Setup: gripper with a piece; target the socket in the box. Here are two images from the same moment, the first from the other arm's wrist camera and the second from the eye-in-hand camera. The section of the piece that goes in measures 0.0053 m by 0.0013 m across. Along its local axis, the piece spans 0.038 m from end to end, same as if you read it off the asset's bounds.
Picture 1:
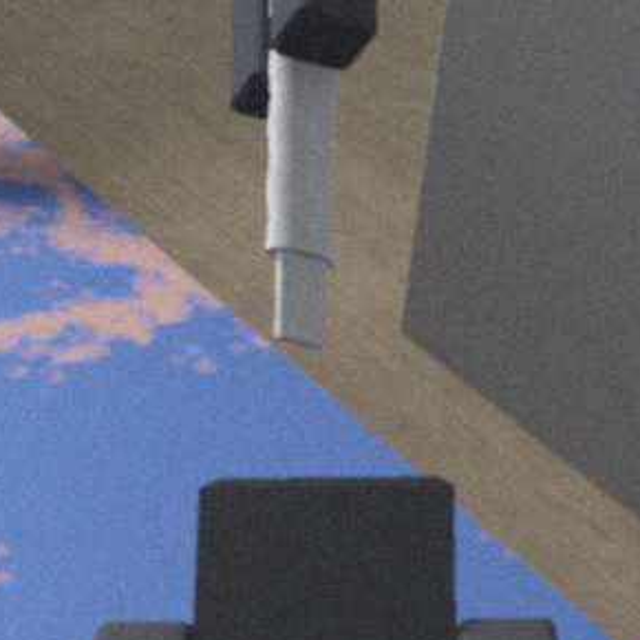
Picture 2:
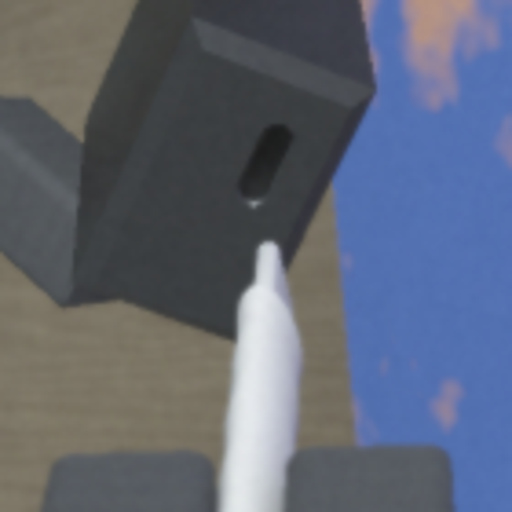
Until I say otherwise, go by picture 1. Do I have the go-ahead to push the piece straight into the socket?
No. Swing the piece's back end 4° farther from the camera, pivoting on its leading end. Roll it 36° clockwise, as seen from its back end. Then guide it straight in.
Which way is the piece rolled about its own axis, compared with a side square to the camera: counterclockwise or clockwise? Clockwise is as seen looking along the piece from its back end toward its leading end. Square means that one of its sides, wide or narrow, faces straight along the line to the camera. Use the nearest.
counterclockwise
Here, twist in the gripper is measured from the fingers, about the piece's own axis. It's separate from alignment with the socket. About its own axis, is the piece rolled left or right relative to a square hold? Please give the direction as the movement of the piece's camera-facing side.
right
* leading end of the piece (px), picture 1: (299, 342)
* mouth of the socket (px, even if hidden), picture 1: (296, 505)
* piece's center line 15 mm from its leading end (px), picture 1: (301, 199)
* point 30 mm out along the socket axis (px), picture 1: (302, 218)
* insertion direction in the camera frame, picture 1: [0.01, 0.95, -0.33]
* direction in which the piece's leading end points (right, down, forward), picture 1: [0.01, 0.97, -0.25]
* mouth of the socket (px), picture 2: (265, 165)
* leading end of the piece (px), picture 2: (275, 278)
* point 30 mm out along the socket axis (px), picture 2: (281, 386)
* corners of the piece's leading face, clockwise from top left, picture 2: (256, 243), (276, 239), (294, 312), (274, 316)
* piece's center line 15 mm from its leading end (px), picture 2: (265, 394)
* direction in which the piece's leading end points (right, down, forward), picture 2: [0.01, -0.43, 0.90]
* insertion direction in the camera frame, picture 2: [-0.06, -0.46, 0.89]
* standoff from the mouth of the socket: 16.5 mm
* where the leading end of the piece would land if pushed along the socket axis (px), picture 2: (267, 165)
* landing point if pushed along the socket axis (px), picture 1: (296, 506)
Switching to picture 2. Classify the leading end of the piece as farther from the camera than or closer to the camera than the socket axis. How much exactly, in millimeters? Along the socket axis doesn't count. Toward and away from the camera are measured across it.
0.1 mm farther
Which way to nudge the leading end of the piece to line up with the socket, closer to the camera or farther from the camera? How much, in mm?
0.1 mm closer
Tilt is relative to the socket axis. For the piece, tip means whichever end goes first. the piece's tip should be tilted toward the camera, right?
yes
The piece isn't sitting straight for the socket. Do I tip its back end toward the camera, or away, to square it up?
Away
